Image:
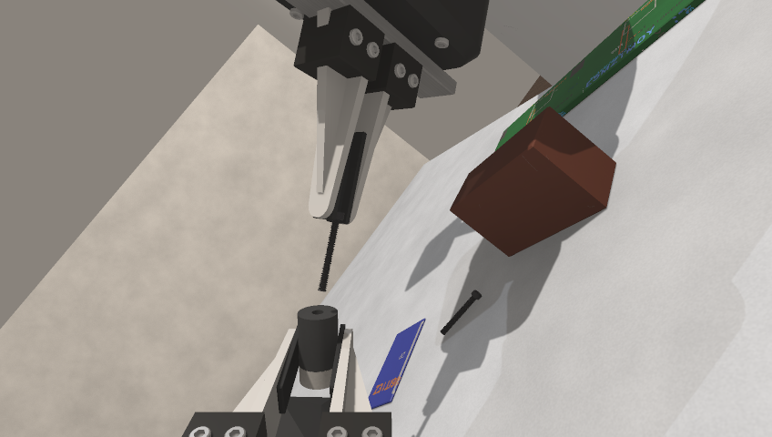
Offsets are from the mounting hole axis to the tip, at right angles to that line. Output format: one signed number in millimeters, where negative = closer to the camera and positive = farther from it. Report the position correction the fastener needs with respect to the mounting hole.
1.8
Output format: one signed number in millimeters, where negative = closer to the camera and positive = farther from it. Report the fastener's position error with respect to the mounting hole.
-1.8
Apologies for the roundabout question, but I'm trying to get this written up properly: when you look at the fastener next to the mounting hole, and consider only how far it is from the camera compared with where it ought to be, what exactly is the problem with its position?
It's too close to the camera
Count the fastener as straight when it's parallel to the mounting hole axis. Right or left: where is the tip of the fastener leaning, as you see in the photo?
left
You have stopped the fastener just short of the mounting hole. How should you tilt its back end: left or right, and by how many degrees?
Left, 13°
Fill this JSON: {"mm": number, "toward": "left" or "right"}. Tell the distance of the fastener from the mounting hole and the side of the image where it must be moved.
{"mm": 1.5, "toward": "left"}
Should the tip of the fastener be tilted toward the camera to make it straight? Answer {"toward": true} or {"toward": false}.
{"toward": false}
